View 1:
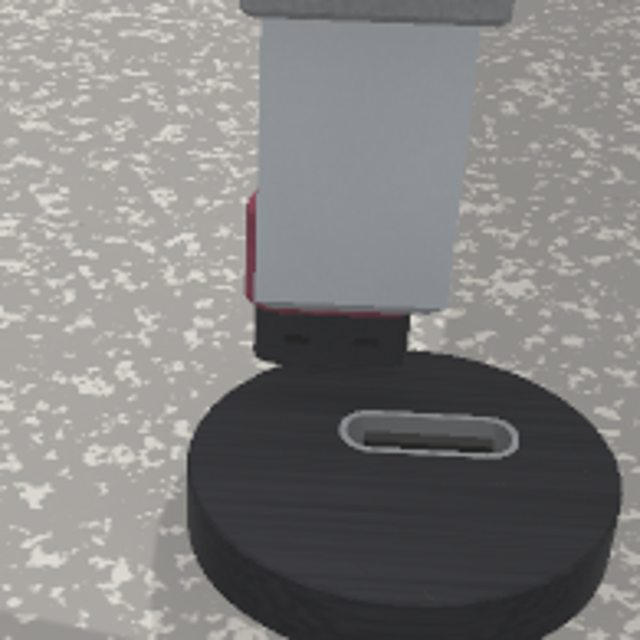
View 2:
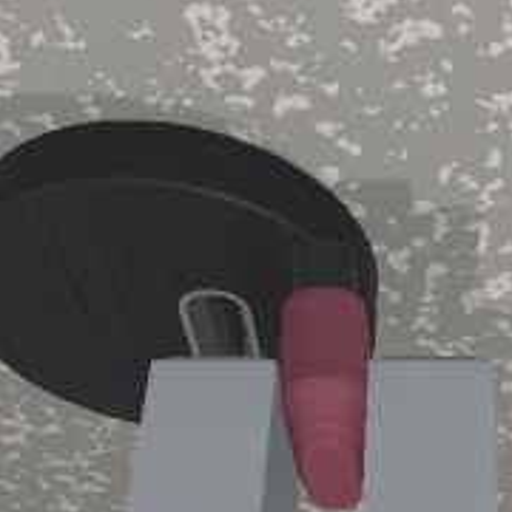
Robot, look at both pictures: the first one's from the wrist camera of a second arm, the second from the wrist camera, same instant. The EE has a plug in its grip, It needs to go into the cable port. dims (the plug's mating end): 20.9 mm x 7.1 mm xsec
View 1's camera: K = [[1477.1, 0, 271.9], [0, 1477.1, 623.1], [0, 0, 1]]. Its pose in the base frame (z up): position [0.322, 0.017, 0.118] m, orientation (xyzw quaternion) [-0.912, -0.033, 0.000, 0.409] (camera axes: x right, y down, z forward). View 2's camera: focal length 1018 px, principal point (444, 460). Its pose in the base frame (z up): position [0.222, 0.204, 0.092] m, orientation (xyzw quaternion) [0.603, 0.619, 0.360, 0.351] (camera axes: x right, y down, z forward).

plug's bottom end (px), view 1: (329, 354)
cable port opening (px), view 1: (429, 434)
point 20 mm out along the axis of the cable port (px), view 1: (445, 295)
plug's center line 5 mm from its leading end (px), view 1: (332, 320)
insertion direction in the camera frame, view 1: [-0.03, 0.75, 0.67]
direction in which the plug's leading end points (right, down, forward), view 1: [-0.03, 0.79, 0.62]
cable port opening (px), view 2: (223, 343)
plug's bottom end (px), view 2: (330, 292)
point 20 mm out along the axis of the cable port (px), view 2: (207, 470)
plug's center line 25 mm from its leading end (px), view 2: (331, 465)
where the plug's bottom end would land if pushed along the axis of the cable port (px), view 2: (330, 283)
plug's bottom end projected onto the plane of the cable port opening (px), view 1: (329, 364)
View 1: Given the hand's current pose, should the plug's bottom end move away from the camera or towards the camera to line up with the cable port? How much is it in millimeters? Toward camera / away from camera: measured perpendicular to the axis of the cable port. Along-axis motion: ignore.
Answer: towards, 15 mm
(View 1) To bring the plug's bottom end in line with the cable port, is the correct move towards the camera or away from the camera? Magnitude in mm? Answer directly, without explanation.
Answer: towards, 15 mm
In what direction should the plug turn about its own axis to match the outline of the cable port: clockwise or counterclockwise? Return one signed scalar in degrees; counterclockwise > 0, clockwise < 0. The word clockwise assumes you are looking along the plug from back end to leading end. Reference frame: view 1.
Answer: -1
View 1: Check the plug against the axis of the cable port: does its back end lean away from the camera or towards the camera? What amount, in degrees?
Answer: away, 4°
